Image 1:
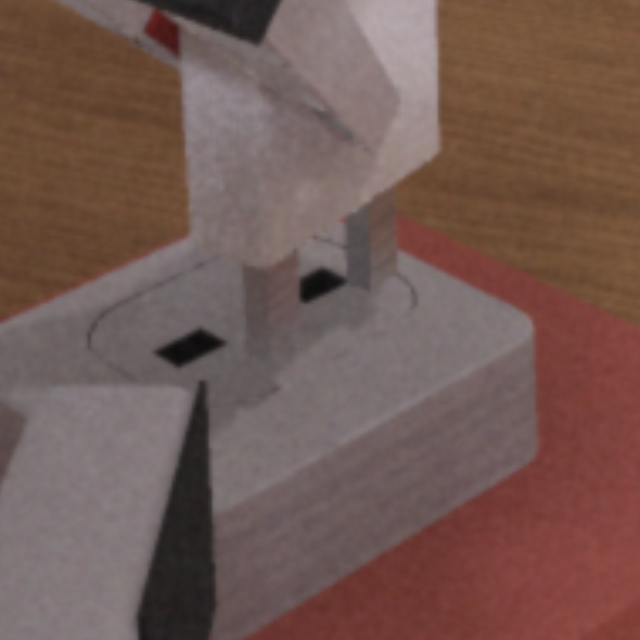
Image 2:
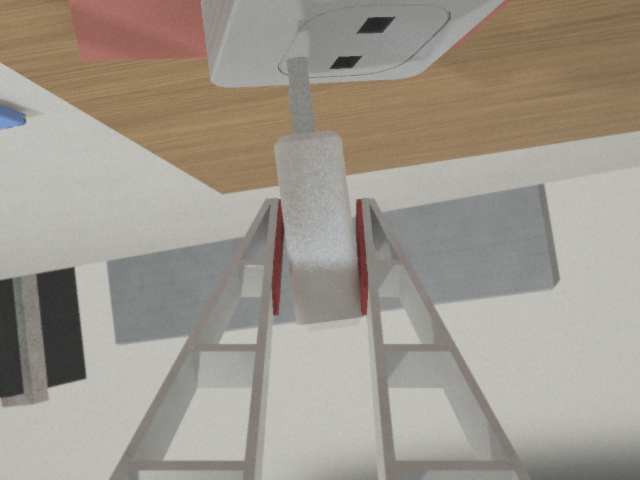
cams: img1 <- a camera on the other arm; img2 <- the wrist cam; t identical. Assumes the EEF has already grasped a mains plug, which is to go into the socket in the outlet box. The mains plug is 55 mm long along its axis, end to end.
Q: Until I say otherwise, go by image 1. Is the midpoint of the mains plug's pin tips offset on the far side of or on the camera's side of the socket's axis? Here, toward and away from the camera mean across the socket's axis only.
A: camera's side
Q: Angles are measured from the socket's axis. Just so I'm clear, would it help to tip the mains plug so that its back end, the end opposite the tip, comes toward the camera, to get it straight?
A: Yes
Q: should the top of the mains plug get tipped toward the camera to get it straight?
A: yes
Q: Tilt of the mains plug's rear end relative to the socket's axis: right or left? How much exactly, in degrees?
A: right, 2 deg
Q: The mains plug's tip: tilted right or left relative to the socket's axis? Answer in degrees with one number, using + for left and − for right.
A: 2
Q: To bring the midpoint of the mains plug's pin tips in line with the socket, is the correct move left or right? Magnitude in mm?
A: left, 10 mm
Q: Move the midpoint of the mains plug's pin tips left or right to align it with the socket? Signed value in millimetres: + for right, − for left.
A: -10
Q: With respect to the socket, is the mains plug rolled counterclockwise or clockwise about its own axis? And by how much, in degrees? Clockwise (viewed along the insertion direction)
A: counterclockwise, 14 deg
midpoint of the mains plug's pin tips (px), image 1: (324, 314)
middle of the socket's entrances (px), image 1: (253, 315)
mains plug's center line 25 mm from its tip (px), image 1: (318, 143)
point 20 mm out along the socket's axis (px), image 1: (241, 187)
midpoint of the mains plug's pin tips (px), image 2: (296, 76)
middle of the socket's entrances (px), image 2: (359, 45)
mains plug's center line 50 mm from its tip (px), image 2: (325, 300)
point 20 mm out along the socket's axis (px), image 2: (372, 130)
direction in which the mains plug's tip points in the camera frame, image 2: [-0.13, -0.99, 0.04]
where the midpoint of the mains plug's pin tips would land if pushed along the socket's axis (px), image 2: (292, 47)
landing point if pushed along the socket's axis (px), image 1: (328, 357)
